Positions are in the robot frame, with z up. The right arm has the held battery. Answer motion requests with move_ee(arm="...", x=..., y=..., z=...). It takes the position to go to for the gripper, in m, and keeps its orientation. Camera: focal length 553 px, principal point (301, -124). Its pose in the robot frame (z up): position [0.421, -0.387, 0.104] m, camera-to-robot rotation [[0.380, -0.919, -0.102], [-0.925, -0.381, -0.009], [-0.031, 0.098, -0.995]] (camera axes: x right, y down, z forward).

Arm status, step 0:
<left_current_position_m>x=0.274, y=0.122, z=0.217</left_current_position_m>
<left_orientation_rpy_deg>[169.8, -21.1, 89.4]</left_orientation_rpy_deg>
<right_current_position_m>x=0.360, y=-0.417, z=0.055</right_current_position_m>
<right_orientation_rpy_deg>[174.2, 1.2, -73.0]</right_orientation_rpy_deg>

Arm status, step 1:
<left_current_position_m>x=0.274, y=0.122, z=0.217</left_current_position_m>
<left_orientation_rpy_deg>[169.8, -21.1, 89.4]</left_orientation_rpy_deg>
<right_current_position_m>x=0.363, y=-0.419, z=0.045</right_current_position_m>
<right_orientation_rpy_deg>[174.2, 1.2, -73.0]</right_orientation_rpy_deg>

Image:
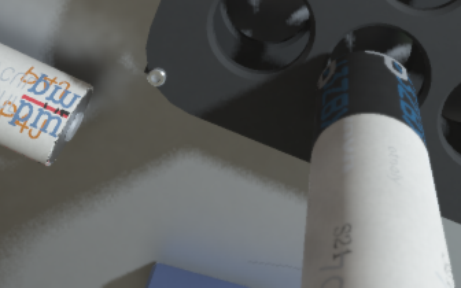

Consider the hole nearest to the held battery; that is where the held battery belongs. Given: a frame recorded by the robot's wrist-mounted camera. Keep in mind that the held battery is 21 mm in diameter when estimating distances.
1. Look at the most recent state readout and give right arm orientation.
[174.2, 1.2, -73.0]
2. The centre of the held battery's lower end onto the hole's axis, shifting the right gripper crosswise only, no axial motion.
move_ee(arm="right", x=0.366, y=-0.421, z=0.045)
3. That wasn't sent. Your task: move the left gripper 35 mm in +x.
move_ee(arm="left", x=0.309, y=0.122, z=0.217)
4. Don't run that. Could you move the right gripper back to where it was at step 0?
move_ee(arm="right", x=0.360, y=-0.417, z=0.055)
